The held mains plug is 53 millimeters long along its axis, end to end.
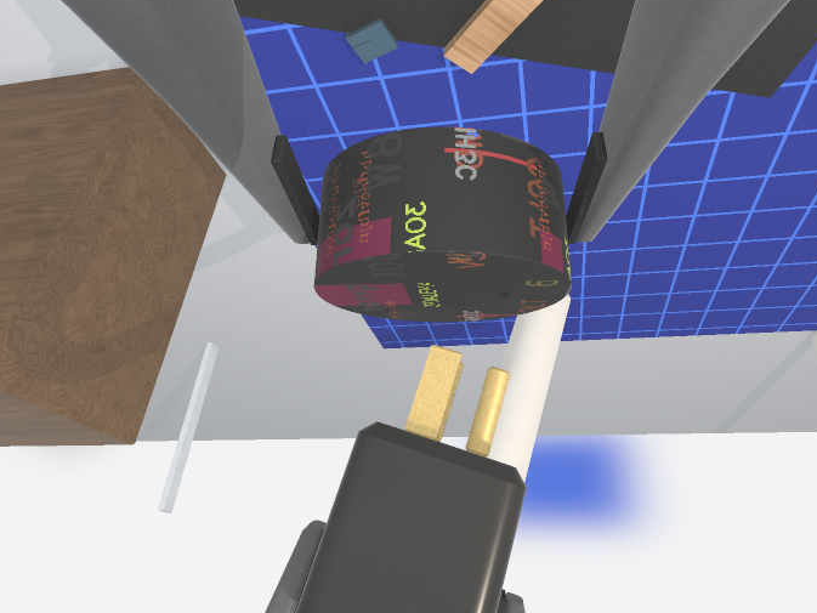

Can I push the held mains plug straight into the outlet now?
No. Swing the held mains plug's rear end 18° to the right, pivoting on its tip. Then push it straight in.

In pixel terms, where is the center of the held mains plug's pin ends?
[472, 361]

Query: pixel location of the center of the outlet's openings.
[471, 295]

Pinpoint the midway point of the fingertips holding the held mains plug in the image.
[414, 560]

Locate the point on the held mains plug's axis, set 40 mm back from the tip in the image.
[411, 569]

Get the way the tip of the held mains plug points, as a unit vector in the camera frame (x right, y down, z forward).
[0.30, -0.90, 0.32]

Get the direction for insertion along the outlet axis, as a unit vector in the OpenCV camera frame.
[0.00, -0.94, 0.34]

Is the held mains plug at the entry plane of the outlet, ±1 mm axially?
no

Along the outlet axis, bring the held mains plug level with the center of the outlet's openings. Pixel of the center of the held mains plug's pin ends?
[471, 294]

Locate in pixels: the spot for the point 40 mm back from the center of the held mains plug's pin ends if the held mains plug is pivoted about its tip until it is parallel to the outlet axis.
[476, 581]
